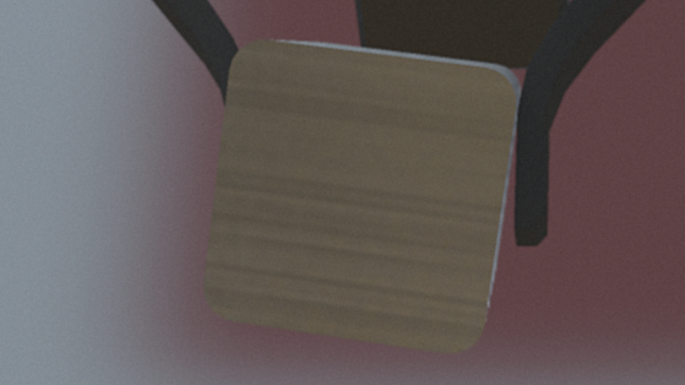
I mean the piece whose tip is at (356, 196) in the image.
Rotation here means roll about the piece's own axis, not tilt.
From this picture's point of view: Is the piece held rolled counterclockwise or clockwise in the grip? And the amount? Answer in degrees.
9 degrees clockwise
